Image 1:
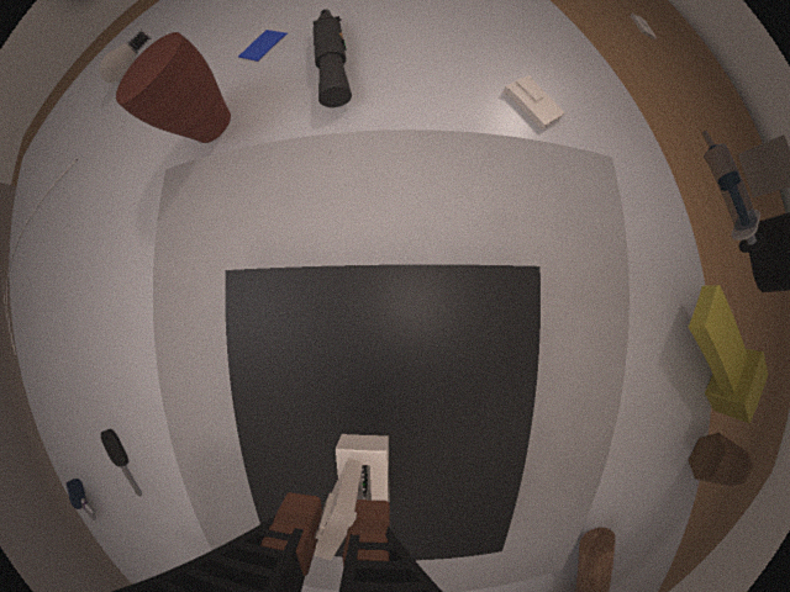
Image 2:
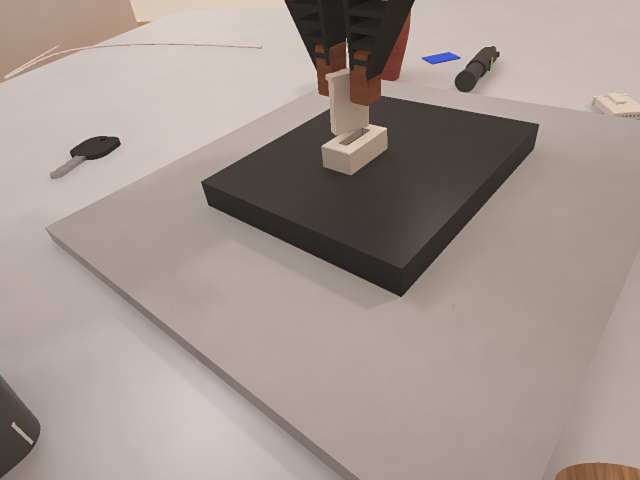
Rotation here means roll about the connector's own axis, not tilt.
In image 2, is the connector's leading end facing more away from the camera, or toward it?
Away
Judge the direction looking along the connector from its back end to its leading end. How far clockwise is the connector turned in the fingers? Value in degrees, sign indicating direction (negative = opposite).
23
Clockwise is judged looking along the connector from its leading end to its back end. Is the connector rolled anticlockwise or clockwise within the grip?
Anticlockwise
